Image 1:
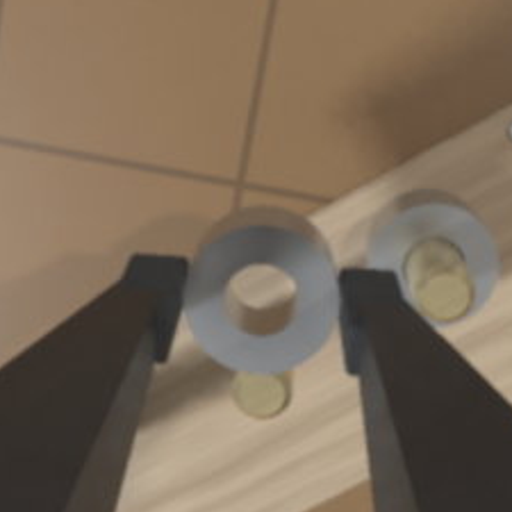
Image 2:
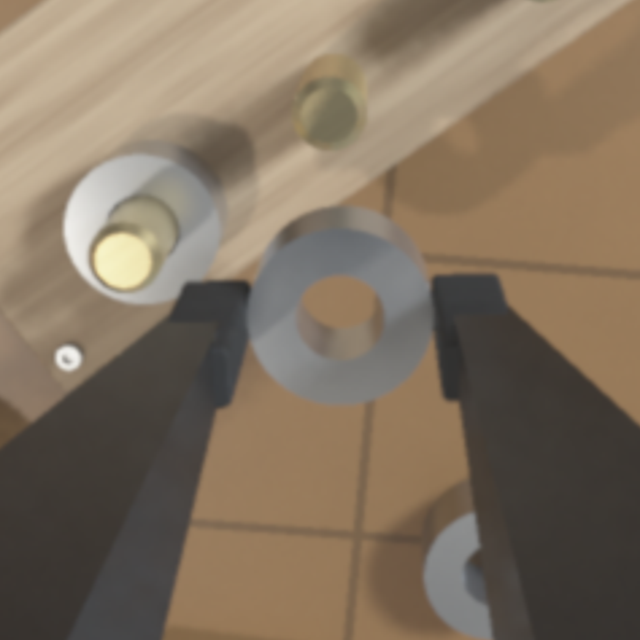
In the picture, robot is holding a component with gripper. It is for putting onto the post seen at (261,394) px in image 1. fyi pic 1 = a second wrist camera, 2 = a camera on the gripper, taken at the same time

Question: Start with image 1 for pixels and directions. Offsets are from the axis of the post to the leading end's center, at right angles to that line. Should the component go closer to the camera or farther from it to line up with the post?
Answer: Farther
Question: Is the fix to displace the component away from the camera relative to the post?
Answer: Yes
